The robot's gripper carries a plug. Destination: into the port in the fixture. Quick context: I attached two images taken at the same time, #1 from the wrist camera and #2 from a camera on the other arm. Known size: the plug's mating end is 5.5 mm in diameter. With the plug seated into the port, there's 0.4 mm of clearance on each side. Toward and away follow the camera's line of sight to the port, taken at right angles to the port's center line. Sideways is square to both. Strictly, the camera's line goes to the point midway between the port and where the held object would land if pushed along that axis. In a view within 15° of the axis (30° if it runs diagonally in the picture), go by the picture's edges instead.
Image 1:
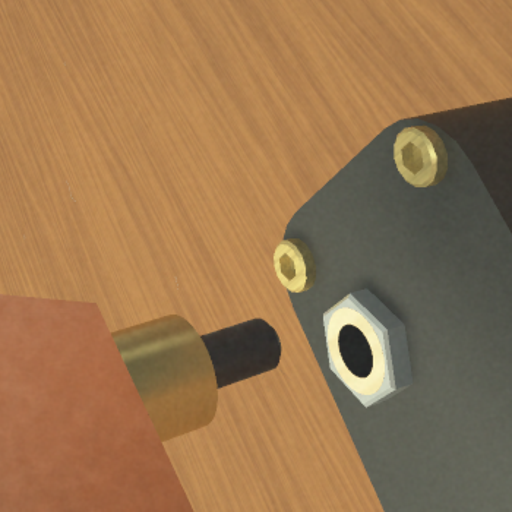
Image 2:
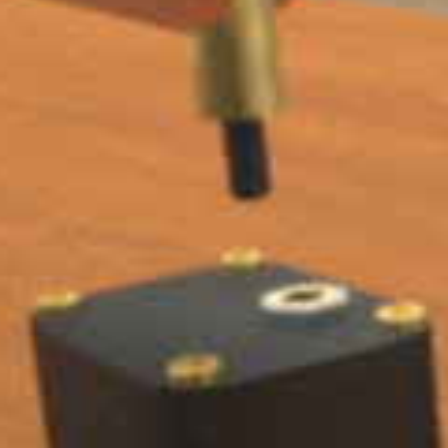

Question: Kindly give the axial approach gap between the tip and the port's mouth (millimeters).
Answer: 15.3 mm
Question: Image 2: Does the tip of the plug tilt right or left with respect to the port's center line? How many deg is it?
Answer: Right, 1 degree
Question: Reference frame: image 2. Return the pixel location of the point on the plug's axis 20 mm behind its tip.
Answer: [232, 43]
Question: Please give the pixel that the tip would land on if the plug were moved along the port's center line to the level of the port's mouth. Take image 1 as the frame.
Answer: [378, 309]
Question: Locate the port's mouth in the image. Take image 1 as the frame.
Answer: [355, 350]
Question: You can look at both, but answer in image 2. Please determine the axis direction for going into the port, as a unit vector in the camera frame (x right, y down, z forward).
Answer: [0.09, 0.95, 0.29]
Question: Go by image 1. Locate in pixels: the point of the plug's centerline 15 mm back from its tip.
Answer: [153, 381]
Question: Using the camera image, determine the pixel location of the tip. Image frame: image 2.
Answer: [251, 198]
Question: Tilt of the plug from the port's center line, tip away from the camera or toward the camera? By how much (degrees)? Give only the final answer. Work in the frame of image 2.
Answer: Toward, 1 degree
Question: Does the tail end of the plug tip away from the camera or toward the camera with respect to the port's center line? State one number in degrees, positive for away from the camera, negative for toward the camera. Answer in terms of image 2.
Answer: 1
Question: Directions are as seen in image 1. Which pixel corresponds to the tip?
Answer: [270, 341]
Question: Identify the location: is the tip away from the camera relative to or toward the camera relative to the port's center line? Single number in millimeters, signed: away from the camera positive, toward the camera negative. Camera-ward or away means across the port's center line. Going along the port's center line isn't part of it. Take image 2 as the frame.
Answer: -5.4
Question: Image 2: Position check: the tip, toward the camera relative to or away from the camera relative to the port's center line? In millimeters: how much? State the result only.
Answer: Toward, 5.4 mm
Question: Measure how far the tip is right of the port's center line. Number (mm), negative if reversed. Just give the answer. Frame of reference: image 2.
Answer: -5.5
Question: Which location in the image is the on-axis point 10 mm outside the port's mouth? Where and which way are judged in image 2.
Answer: [296, 224]
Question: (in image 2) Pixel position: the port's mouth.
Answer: [303, 296]
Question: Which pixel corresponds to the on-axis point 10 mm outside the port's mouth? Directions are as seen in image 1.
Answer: [287, 372]
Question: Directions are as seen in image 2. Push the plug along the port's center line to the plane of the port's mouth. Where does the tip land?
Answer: [263, 311]
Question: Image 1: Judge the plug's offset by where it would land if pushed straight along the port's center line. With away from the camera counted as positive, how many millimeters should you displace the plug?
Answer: 6.8 mm
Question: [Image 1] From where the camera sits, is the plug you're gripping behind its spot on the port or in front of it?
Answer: In front
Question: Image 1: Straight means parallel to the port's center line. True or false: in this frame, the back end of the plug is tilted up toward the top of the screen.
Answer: False
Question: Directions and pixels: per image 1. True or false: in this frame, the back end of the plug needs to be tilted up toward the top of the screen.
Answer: True
